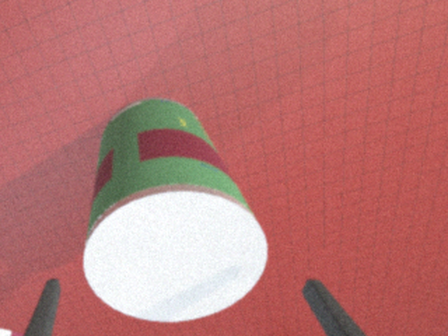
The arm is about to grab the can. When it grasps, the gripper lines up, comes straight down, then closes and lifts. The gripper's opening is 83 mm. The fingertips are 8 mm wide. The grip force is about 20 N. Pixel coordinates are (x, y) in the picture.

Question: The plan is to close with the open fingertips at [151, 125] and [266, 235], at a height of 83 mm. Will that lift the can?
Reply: No
